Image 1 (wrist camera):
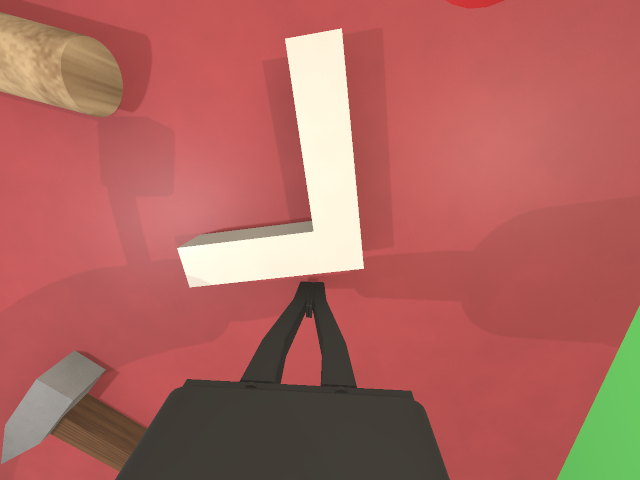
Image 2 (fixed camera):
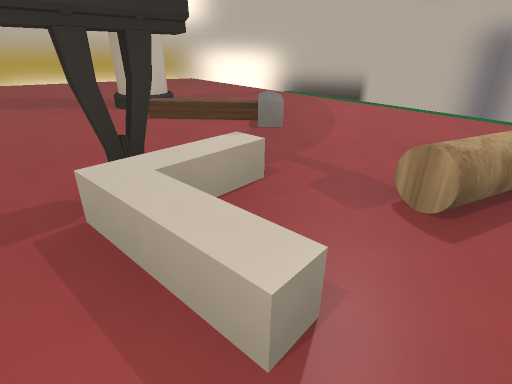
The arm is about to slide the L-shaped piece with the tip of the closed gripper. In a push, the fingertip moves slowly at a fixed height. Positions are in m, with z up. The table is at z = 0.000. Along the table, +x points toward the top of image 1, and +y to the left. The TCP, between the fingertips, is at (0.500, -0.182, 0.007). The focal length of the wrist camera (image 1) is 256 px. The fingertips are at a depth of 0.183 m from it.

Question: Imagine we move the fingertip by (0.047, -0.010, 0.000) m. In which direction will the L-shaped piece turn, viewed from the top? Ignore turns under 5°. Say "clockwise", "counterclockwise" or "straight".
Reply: counterclockwise
